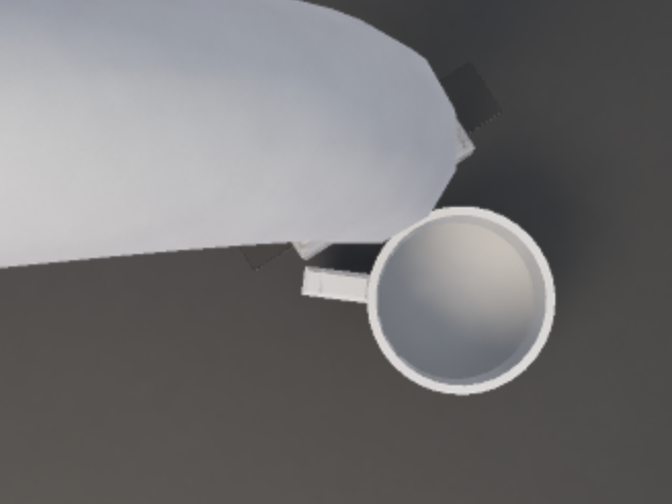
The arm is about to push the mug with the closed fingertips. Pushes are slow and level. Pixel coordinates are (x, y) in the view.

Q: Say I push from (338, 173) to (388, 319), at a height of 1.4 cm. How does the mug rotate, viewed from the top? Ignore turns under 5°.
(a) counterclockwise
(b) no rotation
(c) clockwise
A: a

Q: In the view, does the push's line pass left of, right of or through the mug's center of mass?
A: Left of it

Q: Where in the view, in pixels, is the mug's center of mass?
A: (444, 298)

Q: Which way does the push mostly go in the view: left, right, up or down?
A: down
